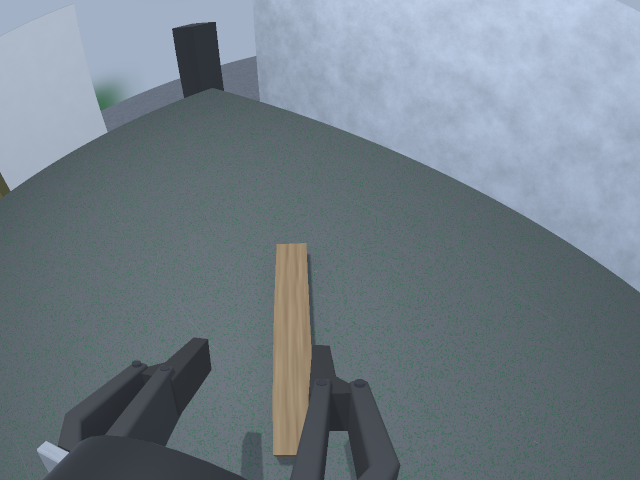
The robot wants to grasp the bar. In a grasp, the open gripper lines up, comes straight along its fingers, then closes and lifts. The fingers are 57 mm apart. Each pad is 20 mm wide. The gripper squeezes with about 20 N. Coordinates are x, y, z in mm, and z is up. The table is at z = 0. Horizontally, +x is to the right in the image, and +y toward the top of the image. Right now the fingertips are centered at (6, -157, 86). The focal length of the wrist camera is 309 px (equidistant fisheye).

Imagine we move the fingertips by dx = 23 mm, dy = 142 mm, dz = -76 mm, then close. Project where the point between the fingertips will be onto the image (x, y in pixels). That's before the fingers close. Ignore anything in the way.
(310, 256)

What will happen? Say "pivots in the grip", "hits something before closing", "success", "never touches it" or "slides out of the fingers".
hits something before closing

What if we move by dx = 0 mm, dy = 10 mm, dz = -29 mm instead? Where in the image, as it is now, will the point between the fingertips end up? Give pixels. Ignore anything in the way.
(268, 362)

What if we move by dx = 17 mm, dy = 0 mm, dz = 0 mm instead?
(289, 360)

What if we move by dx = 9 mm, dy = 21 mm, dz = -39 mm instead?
(283, 353)

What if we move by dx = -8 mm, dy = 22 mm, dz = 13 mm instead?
(245, 312)

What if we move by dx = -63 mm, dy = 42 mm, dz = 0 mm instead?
(174, 291)

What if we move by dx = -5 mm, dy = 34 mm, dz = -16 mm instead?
(261, 320)

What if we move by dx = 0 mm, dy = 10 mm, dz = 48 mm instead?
(244, 294)

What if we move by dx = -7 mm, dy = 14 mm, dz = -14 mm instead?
(254, 346)
